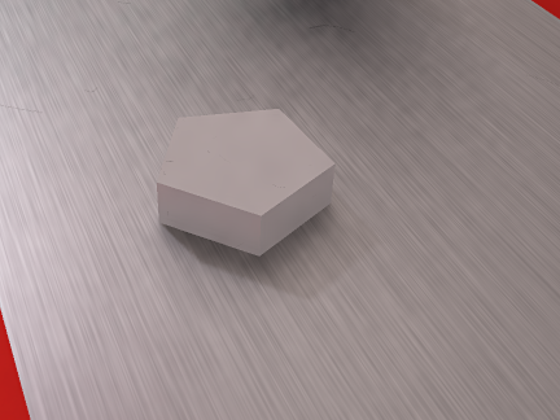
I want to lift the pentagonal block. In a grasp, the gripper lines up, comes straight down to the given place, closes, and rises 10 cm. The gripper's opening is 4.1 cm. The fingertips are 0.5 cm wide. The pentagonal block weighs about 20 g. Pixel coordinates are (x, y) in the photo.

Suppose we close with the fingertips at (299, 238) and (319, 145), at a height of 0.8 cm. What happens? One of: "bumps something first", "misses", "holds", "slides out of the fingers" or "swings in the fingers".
slides out of the fingers
